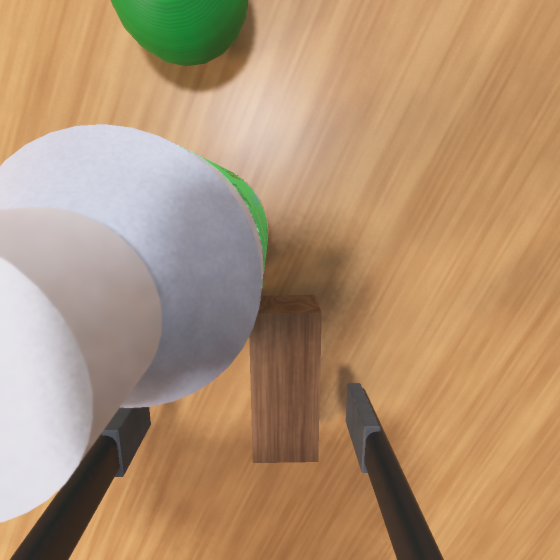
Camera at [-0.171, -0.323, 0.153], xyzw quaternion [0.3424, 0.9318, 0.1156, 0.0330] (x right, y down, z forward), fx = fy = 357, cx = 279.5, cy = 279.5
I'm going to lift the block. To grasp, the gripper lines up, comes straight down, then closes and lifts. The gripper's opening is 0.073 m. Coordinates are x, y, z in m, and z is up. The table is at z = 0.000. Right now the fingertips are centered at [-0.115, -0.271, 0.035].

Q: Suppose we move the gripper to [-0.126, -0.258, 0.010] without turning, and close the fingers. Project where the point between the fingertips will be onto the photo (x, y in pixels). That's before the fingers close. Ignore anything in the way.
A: [291, 375]

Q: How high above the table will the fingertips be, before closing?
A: 0.010 m

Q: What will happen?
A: It's held firmly, and lifts cleanly.

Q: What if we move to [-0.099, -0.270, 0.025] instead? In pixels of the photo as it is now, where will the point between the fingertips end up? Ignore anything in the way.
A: [223, 412]

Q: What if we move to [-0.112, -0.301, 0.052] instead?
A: [174, 375]

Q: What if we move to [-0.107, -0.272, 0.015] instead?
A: [235, 384]
